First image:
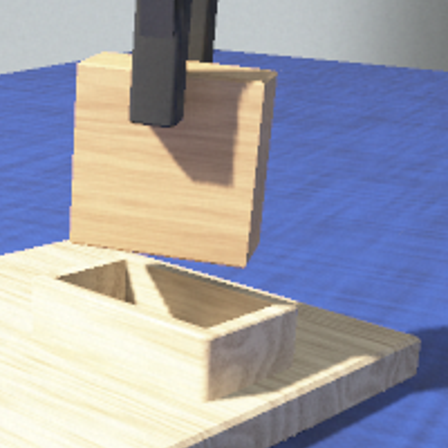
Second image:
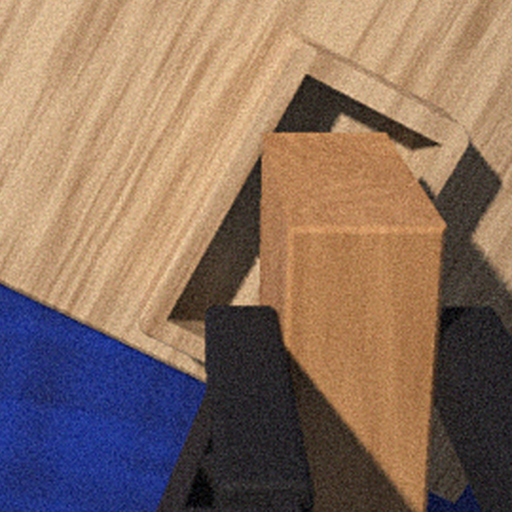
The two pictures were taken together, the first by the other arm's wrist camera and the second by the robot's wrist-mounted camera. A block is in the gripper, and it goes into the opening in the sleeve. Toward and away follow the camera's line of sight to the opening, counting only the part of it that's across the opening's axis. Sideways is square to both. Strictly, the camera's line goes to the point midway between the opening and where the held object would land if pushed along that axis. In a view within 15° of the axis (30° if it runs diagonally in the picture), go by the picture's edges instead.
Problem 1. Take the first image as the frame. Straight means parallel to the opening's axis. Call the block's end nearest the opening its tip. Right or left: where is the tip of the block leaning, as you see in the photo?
left
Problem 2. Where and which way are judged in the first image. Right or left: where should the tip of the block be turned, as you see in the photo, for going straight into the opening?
right
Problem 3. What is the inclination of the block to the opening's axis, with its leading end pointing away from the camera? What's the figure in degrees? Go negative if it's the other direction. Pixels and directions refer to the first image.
2
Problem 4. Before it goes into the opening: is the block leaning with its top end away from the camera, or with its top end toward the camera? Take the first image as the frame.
toward
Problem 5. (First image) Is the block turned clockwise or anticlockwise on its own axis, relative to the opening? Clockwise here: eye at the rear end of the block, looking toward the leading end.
anticlockwise
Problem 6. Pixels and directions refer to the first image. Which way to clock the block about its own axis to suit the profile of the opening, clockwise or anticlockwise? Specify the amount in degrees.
28 deg clockwise
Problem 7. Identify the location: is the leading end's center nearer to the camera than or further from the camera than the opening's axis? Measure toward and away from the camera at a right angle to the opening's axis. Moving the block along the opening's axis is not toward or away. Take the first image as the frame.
further
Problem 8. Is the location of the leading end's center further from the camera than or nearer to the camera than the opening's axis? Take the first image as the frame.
further
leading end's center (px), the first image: [165, 245]
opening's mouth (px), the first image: [162, 290]
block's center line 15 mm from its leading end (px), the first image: [171, 167]
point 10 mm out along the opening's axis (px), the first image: [164, 240]
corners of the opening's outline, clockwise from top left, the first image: [52, 278], [126, 258], [277, 304], [206, 329]
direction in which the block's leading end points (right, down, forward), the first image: [-0.07, 0.93, 0.37]
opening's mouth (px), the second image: [301, 234]
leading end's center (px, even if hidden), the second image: [318, 256]
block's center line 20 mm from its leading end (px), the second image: [341, 325]
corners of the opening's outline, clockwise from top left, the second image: [306, 73], [442, 145], [297, 384], [165, 320]
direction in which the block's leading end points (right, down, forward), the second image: [0.02, -0.27, 0.96]
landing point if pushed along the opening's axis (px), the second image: [309, 234]
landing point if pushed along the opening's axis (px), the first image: [163, 289]
